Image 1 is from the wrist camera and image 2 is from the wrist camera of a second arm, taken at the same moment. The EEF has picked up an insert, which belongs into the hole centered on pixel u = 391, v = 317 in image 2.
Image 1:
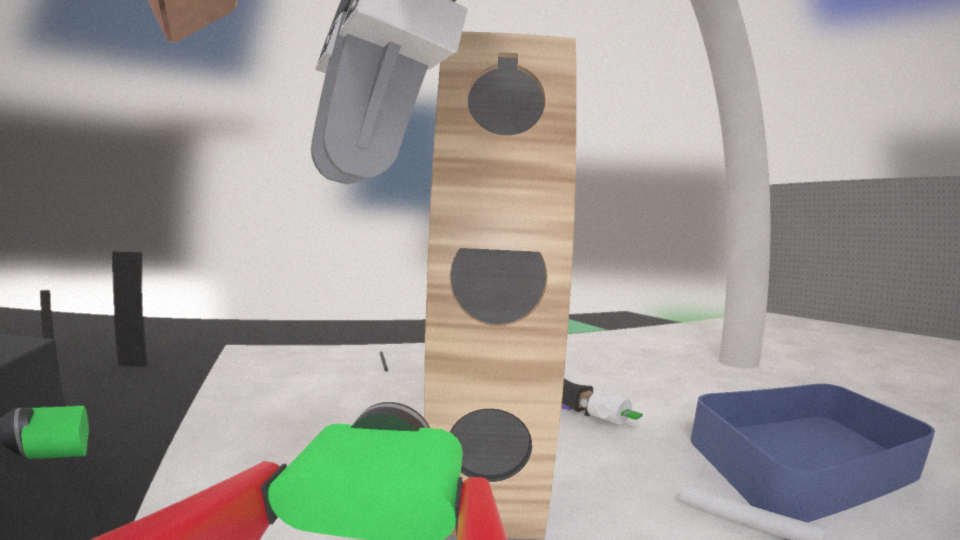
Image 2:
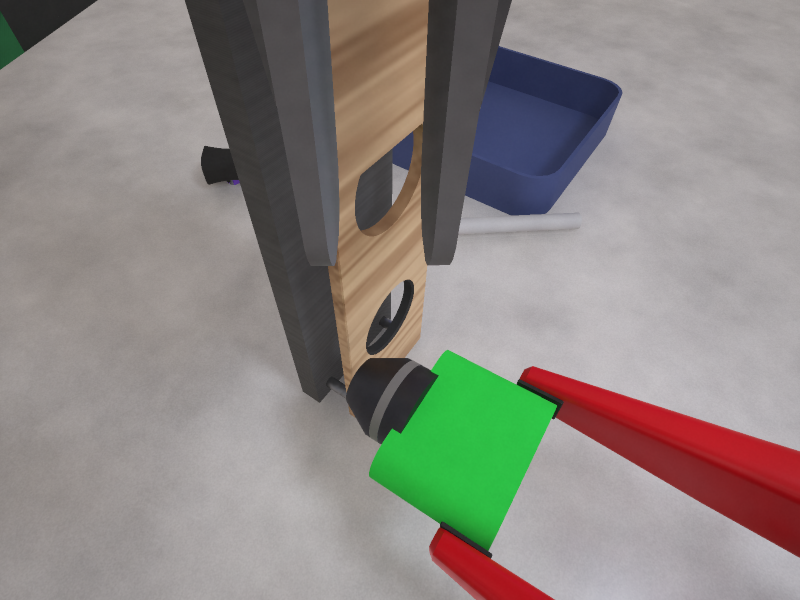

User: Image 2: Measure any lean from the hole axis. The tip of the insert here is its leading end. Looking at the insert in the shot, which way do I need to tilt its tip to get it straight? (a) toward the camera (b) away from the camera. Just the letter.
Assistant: a
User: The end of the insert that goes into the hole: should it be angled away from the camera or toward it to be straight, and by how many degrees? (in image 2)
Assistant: Toward the camera, 2°
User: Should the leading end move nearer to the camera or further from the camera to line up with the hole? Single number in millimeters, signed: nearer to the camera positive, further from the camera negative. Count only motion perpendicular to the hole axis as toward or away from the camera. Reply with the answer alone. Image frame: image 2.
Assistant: -24.5
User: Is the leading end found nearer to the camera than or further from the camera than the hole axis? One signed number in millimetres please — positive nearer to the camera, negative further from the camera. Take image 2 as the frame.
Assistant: 24.5
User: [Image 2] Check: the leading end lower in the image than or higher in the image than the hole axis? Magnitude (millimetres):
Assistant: Lower, 24.5 mm
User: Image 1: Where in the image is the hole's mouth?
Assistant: (489, 446)
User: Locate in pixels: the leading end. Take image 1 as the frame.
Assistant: (398, 427)
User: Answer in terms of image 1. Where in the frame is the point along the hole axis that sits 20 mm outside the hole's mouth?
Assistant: (489, 472)
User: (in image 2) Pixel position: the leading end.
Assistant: (361, 380)
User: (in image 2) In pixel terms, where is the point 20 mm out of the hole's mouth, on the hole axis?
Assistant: (435, 342)
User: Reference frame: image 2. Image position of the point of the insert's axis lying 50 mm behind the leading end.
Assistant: (501, 462)
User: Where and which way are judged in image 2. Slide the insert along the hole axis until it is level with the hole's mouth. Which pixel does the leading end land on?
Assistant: (335, 364)
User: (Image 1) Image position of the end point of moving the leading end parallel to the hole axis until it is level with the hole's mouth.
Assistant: (404, 416)
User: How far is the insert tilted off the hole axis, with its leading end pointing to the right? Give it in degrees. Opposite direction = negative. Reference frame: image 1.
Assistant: -1
